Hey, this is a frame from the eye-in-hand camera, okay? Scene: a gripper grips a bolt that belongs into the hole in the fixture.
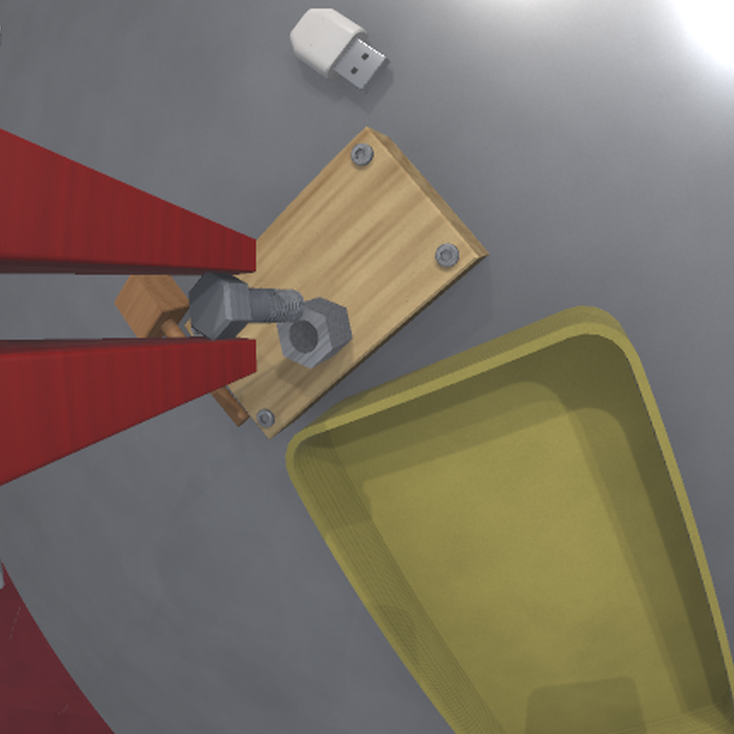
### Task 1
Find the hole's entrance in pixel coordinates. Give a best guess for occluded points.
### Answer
[303, 336]
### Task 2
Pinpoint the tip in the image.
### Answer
[292, 305]
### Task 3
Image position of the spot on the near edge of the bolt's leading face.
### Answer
[304, 300]
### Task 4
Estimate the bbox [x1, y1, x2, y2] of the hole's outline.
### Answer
[289, 319, 318, 353]
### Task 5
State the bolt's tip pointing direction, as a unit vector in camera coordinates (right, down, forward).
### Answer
[0.35, 0.00, 0.94]
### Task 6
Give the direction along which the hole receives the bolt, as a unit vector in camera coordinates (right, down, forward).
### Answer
[0.20, -0.15, 0.97]
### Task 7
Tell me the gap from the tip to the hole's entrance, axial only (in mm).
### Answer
4 mm
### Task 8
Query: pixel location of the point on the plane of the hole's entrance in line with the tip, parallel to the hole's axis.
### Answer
[301, 303]
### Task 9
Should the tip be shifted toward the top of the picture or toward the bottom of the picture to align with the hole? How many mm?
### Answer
Down, 8 mm
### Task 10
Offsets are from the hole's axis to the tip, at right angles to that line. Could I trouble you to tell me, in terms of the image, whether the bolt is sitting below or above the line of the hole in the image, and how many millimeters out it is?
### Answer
Above, 8 mm
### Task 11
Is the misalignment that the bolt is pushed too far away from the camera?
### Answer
No
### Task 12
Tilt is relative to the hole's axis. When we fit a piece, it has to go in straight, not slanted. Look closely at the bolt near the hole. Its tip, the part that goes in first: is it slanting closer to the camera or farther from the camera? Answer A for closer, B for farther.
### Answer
A
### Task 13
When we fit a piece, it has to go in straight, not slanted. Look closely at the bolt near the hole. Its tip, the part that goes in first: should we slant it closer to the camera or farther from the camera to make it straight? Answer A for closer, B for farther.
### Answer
B
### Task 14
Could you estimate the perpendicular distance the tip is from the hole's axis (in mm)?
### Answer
8 mm
